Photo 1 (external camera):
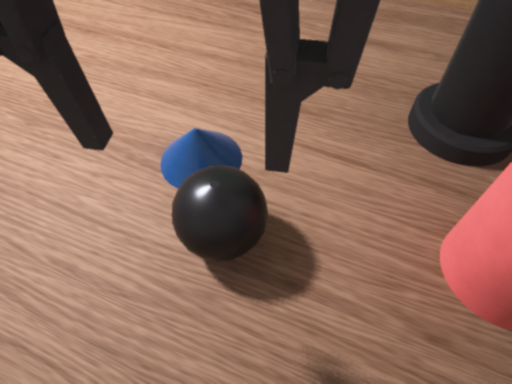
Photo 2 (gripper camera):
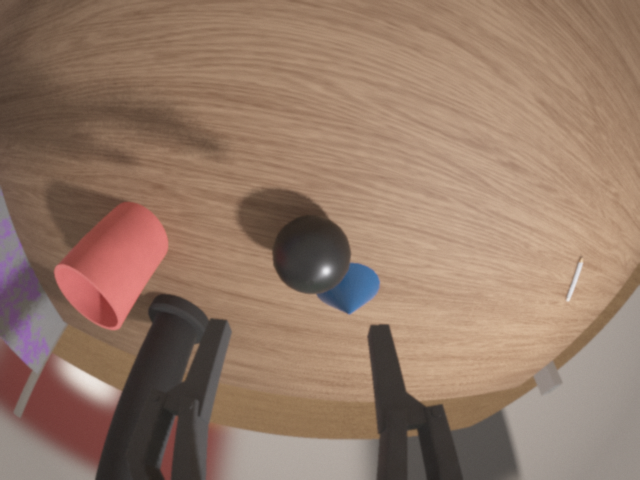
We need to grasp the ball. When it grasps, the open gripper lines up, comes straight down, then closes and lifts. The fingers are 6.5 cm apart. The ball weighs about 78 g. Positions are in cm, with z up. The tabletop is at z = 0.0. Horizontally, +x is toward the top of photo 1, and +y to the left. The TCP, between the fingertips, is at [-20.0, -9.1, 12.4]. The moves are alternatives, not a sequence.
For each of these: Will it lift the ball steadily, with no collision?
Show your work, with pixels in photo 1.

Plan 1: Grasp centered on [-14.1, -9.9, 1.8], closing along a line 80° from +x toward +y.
Open fingertips: [189, 182] and [274, 193]
Their height above the table: 1.8 cm
Way in: clear.
The fingers overlap it by 3.2 cm from their tips.
They only catch its edge, so the first finger pushes it aside.
Answer: No.

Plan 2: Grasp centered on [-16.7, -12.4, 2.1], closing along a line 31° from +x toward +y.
Open fingertips: [241, 183] and [292, 251]
Their height above the table: 2.1 cm
Way in: a finger hits the ball at [234, 173].
Answer: No.
